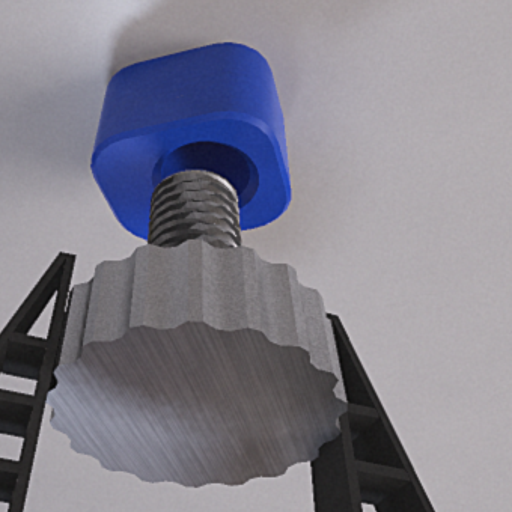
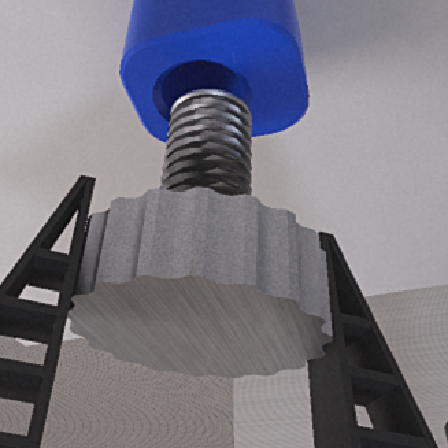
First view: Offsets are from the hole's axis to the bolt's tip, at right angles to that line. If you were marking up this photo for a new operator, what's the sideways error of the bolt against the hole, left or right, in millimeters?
Left, 2.3 mm
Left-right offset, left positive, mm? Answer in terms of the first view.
2.3 mm
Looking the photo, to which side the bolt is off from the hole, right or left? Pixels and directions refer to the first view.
Left
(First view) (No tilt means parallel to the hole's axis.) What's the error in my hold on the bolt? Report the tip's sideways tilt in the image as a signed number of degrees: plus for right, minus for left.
-1.6°
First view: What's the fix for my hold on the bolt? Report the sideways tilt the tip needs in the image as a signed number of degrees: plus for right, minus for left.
1.6°
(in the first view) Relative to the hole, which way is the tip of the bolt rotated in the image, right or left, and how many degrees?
Left, 1.6 degrees
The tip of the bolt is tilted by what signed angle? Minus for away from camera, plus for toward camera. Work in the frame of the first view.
-4.9°
